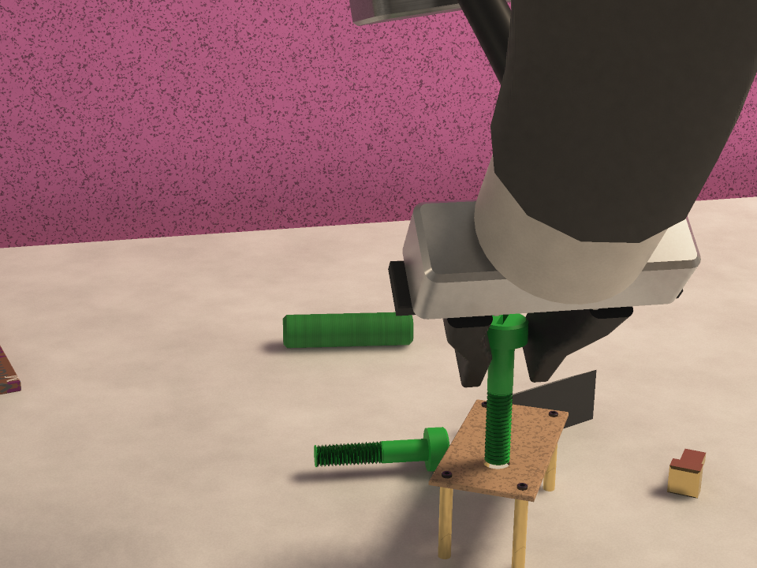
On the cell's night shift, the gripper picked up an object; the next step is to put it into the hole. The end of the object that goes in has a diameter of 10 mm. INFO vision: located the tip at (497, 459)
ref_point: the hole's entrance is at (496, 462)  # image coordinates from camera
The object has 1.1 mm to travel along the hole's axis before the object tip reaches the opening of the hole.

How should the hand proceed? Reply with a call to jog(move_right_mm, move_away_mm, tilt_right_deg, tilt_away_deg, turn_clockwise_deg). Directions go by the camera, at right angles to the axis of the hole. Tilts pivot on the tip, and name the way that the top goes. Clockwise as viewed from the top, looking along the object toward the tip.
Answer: jog(-0.2, 0.0, 0, -1, 0)
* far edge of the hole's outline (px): (496, 456)
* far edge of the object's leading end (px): (497, 454)
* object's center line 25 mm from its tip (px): (499, 400)
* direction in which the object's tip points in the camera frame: [-0.01, 0.95, 0.32]
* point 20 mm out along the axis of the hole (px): (498, 415)
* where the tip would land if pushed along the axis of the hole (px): (496, 462)
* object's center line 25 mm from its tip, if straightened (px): (499, 400)
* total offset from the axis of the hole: 0.000 m
